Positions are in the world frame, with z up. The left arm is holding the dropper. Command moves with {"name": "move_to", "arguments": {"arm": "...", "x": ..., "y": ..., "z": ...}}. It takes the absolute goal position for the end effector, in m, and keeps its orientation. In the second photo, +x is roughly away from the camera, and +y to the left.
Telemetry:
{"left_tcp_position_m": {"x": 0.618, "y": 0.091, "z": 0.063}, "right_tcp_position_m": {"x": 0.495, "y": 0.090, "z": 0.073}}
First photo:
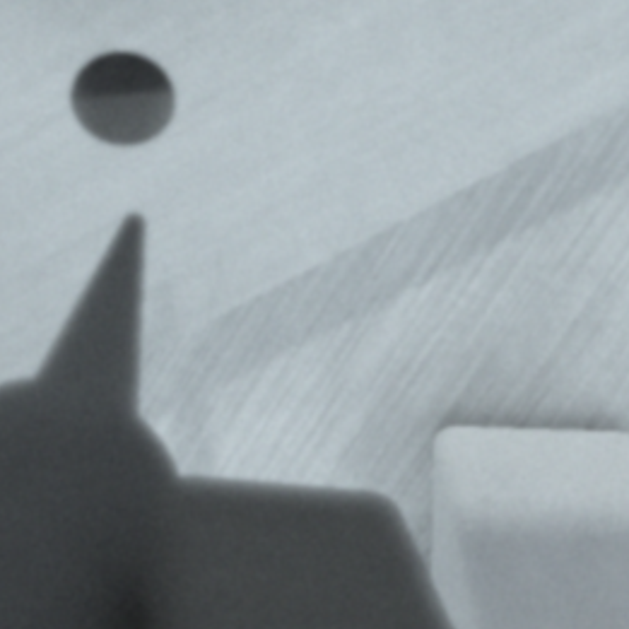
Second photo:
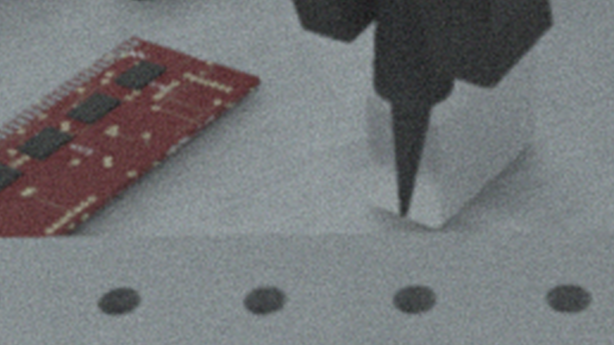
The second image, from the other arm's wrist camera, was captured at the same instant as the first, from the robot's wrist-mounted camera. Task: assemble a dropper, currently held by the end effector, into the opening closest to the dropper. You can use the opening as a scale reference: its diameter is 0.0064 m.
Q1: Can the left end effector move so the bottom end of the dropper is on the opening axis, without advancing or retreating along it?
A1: {"name": "move_to", "arguments": {"arm": "left", "x": 0.618, "y": 0.090, "z": 0.063}}
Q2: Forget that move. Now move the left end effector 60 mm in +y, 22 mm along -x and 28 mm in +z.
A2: {"name": "move_to", "arguments": {"arm": "left", "x": 0.596, "y": 0.151, "z": 0.091}}
